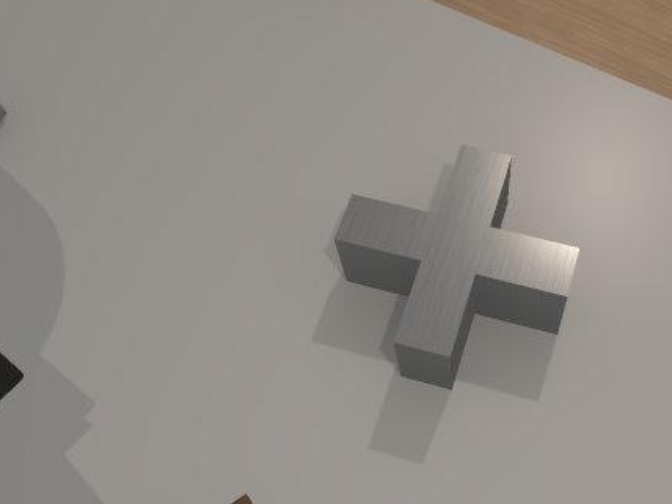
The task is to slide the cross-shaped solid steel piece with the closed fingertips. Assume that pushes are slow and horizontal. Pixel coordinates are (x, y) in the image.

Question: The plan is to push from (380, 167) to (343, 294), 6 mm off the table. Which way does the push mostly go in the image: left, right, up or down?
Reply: down

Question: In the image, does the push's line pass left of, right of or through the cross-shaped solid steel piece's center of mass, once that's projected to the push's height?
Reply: Left of it

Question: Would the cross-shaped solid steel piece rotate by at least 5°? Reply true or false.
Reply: true
